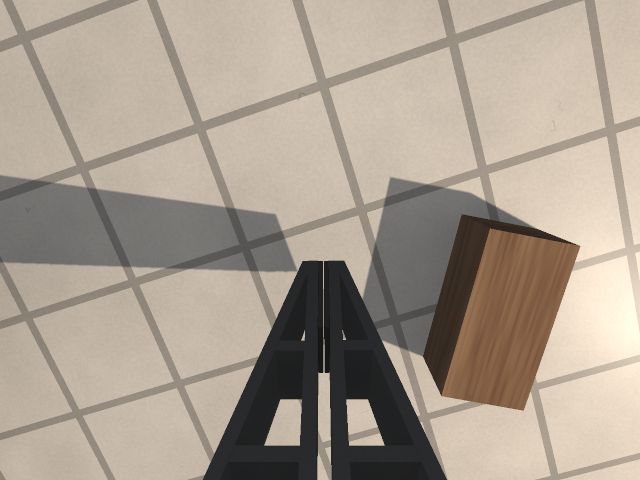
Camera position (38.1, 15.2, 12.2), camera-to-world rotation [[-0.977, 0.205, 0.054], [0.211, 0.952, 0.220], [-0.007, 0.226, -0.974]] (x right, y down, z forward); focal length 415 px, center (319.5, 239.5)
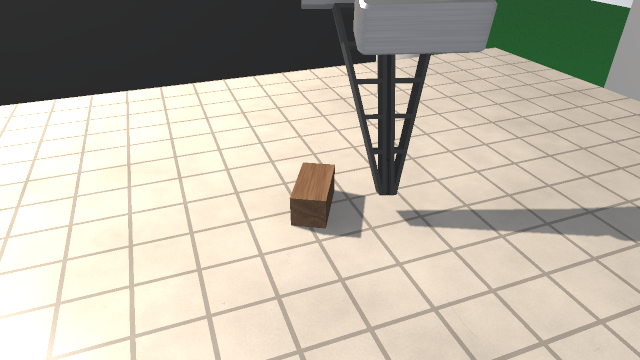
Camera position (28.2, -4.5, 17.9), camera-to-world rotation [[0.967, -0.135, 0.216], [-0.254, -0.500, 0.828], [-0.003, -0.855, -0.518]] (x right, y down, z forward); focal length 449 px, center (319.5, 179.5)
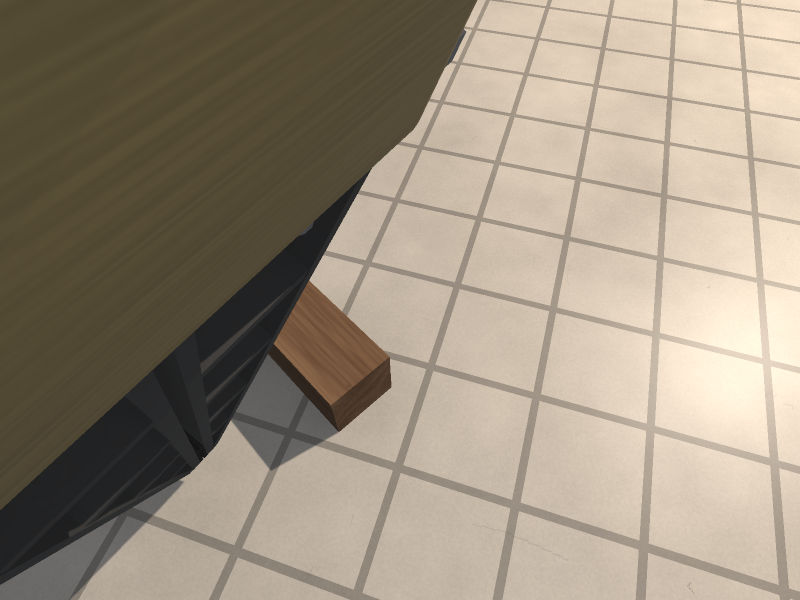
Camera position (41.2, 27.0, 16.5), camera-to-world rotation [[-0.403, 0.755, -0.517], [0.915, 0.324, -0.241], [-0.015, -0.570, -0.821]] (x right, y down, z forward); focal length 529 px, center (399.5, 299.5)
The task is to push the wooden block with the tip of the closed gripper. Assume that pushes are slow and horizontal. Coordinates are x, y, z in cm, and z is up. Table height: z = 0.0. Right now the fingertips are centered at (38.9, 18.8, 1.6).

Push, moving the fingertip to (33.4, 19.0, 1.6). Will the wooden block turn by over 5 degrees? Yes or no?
Yes
